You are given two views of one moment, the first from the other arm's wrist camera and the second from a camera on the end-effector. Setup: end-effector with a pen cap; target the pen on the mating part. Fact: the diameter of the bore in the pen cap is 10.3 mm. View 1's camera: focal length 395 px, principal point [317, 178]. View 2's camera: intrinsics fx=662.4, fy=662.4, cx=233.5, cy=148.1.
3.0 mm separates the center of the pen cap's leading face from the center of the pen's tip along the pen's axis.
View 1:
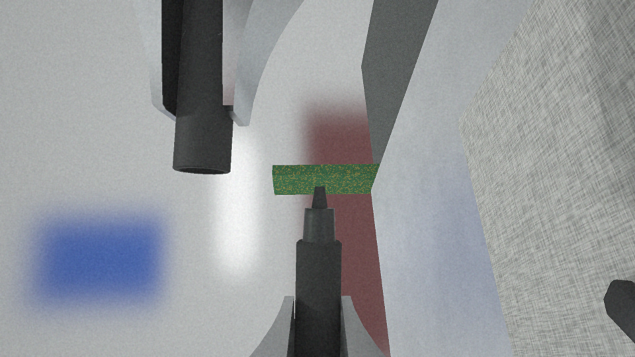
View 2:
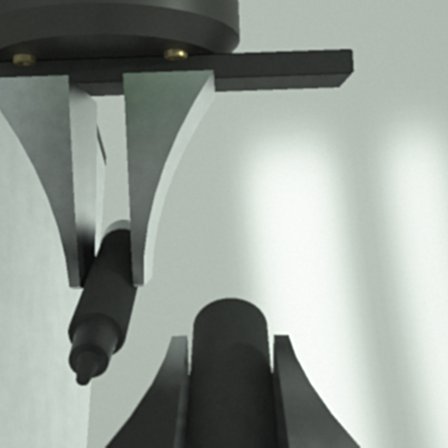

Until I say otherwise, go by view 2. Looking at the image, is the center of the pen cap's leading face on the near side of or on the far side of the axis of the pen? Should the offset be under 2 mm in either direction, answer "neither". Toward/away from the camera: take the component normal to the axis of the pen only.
Near side

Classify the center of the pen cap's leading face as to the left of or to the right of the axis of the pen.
Right

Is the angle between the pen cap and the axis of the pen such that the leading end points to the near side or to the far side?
Near side
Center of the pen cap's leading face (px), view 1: [202, 171]
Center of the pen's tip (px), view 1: [319, 186]
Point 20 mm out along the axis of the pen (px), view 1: [321, 110]
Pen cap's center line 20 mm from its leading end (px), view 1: [207, 88]
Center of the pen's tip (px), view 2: [82, 380]
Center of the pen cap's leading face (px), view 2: [230, 327]
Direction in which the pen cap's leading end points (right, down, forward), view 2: [-0.01, -0.40, 0.92]
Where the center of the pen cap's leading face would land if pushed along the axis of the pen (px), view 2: [230, 317]
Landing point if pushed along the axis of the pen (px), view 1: [201, 184]
